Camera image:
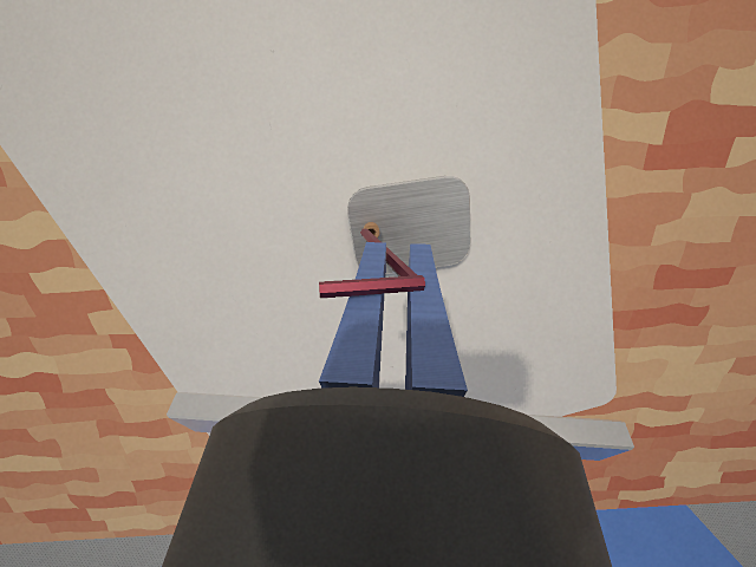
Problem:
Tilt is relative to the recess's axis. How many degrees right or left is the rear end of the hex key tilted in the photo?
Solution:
11° right.
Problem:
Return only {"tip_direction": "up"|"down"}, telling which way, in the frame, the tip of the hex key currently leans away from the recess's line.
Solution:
{"tip_direction": "down"}
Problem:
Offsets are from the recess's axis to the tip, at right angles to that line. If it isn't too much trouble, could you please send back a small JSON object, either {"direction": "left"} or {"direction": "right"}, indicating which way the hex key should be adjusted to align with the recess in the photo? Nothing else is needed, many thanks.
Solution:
{"direction": "right"}
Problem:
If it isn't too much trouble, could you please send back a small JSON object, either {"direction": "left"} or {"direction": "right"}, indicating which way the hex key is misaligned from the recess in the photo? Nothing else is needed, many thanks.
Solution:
{"direction": "left"}
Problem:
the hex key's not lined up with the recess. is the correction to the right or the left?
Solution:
to the right
